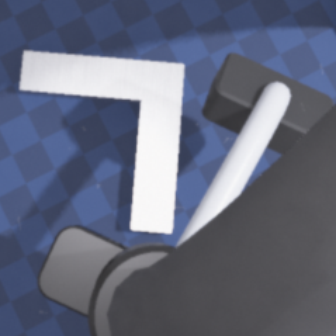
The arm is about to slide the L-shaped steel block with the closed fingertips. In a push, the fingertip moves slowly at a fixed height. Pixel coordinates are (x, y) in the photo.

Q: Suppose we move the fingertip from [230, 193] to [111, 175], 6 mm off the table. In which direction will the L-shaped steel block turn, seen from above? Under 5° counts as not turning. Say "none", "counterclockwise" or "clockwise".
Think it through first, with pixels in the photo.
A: In the photo, it goes mostly left.
The center of mass is at [125, 117].
The push's line passes below the center of mass.
Pushing left, below the center of mass, turns it clockwise.
Answer: clockwise
